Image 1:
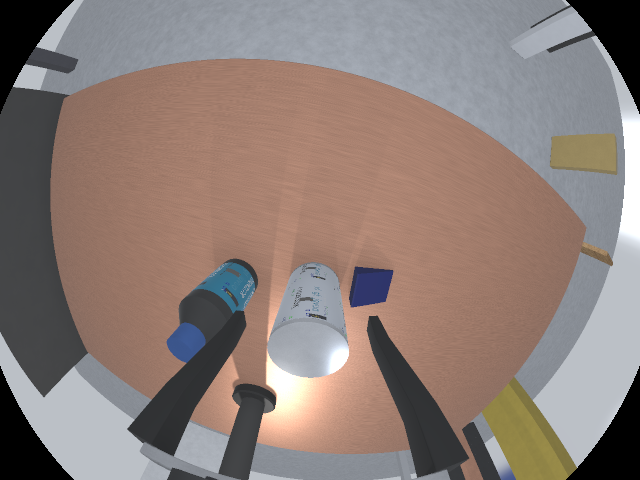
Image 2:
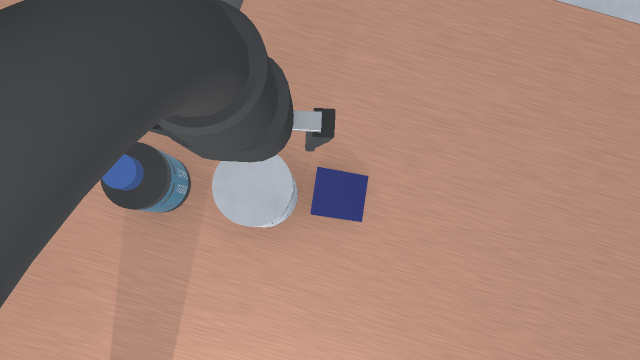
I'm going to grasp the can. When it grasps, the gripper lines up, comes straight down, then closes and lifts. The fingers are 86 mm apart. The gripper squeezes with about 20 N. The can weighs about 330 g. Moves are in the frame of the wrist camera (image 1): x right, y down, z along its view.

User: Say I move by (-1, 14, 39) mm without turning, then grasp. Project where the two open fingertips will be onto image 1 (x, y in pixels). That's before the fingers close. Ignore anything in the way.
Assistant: (259, 318) and (356, 321)

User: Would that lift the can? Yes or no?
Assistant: Yes

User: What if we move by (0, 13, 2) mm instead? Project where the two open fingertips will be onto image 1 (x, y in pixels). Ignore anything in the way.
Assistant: (248, 334) and (366, 339)

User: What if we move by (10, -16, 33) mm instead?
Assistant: (268, 287) and (371, 290)

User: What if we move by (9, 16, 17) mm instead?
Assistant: (264, 330) and (373, 333)

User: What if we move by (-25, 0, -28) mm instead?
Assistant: (196, 329) and (334, 343)

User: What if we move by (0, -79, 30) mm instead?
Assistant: (255, 212) and (361, 214)

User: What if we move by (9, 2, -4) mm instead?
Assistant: (256, 324) and (382, 327)

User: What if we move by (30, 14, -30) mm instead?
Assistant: (280, 360) and (422, 356)

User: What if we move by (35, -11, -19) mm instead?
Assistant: (289, 317) and (426, 314)
